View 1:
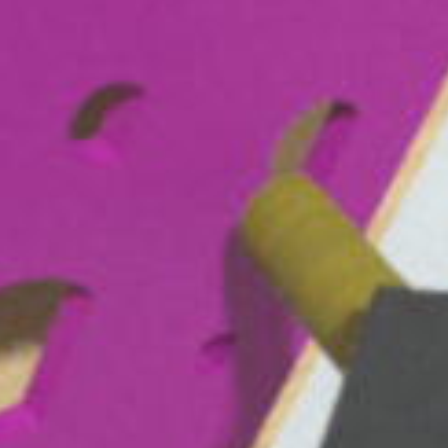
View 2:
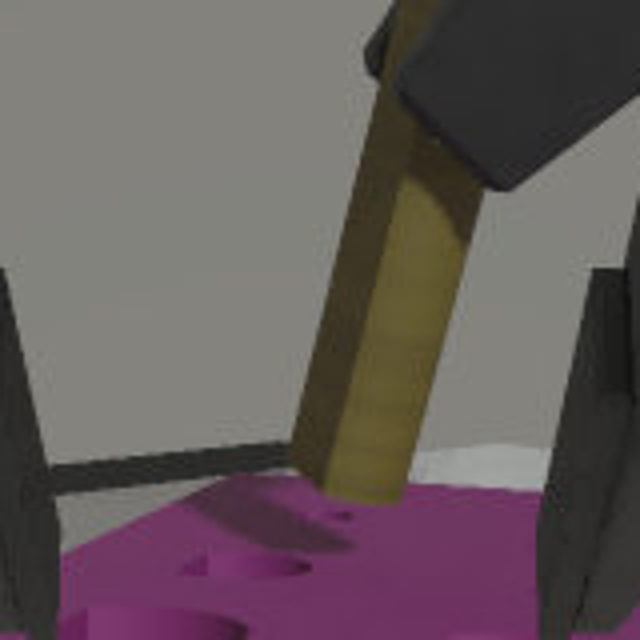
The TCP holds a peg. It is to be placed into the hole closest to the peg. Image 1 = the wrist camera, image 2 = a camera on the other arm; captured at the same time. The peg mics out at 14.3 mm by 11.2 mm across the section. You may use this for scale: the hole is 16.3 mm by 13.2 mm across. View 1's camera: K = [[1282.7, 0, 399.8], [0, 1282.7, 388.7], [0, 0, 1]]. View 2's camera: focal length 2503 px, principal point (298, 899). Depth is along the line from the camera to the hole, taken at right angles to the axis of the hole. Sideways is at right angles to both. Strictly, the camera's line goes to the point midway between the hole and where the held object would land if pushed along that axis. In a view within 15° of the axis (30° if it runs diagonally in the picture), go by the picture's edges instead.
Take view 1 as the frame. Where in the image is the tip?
(286, 221)
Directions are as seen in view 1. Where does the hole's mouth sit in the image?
(316, 151)
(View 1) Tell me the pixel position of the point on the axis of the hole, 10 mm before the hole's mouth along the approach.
(360, 190)
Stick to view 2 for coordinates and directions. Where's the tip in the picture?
(338, 482)
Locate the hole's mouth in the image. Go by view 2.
(236, 565)
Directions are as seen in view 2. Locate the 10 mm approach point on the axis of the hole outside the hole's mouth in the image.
(238, 470)
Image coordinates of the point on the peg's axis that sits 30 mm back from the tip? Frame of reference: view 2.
(410, 202)
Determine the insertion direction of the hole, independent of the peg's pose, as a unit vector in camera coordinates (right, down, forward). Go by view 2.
[-0.02, 0.95, 0.31]
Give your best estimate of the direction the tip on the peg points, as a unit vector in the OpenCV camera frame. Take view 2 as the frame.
[-0.24, 0.89, 0.39]
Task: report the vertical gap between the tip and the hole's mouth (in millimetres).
8.5 mm
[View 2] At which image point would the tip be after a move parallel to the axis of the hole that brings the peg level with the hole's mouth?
(335, 561)
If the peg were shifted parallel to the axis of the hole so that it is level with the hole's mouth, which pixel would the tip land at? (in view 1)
(250, 187)
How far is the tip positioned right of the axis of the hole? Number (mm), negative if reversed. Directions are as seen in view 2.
+10.6
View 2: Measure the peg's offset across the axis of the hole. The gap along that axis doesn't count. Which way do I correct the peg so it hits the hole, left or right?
left
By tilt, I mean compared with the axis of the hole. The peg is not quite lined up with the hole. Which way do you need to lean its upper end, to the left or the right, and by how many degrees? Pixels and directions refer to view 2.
To the left, 12°
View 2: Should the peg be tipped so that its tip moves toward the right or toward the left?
Its tip should move toward the right.
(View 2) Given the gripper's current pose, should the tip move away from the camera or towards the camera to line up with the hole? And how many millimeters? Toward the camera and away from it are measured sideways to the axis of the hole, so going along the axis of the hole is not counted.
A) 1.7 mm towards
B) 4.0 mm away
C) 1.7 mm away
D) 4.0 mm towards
D
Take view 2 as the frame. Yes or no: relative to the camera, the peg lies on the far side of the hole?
Yes
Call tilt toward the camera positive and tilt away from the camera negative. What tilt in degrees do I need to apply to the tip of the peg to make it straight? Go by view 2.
+6°
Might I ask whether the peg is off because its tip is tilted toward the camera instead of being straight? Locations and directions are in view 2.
No
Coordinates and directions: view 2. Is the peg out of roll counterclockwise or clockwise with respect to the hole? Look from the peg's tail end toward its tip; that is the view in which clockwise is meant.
counterclockwise
